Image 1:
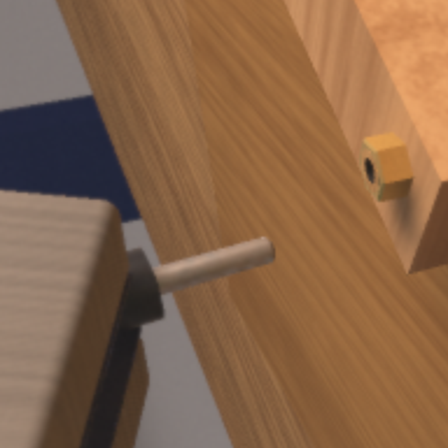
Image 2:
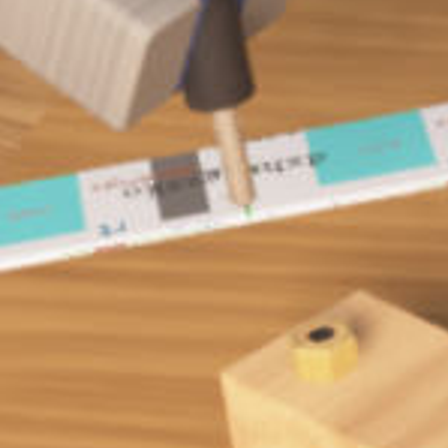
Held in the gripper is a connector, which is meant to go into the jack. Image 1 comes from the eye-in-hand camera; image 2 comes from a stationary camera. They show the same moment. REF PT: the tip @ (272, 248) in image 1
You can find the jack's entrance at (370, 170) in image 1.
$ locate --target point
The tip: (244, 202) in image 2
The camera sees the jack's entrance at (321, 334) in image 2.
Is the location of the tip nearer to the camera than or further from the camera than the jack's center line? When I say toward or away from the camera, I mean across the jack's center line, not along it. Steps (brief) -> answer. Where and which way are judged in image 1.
Image 1: tip at (272, 248), jack at (370, 170)
Image 2: tip at (244, 202), jack at (321, 334)
Let g be the gap along the axis, d the offset away from image 1's camera, and s the offset downward in image 1
s ≈ 8.2 mm
In image 1 it looks 16.6 mm out along the axis: 0.95 g + 0.33 d - 0.01 s = 16.6
In image 2 it looks -8.2 mm across the axis (right is positive): 0.99 d - 0.1 s = -8.2
Solving: g = 20.1 mm, d = -7.5 mm
=> Nearer
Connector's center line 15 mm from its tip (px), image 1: (172, 277)
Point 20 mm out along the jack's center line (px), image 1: (248, 197)
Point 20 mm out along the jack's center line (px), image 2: (303, 219)
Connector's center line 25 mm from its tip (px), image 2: (210, 52)
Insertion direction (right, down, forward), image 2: [0.09, 0.89, 0.44]
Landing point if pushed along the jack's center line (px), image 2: (263, 317)
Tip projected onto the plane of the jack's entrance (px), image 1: (397, 218)
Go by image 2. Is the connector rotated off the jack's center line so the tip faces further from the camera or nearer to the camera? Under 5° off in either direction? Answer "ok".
ok
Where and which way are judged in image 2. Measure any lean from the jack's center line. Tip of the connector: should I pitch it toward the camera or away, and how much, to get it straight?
Away, 2°
